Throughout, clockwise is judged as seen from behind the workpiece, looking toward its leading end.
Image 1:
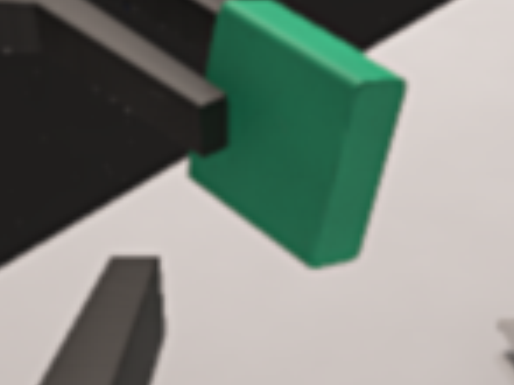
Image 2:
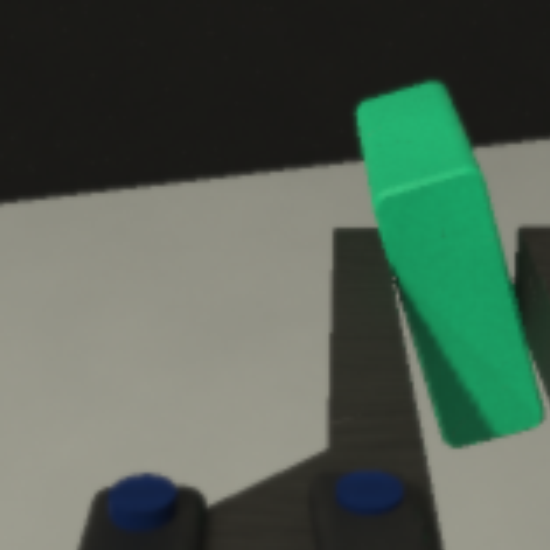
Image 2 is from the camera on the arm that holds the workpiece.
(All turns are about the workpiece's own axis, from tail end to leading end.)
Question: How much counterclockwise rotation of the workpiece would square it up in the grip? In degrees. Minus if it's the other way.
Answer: -17
